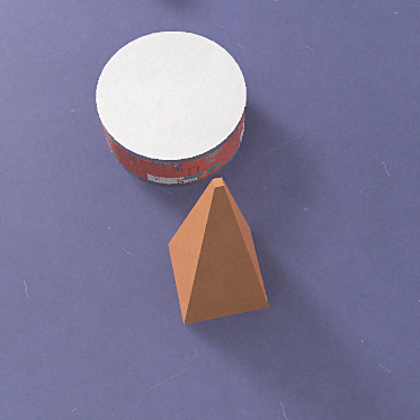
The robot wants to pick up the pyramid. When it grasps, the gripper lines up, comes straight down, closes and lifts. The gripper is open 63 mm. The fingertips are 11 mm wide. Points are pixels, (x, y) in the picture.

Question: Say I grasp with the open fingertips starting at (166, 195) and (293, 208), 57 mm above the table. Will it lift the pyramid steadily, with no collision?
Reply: No
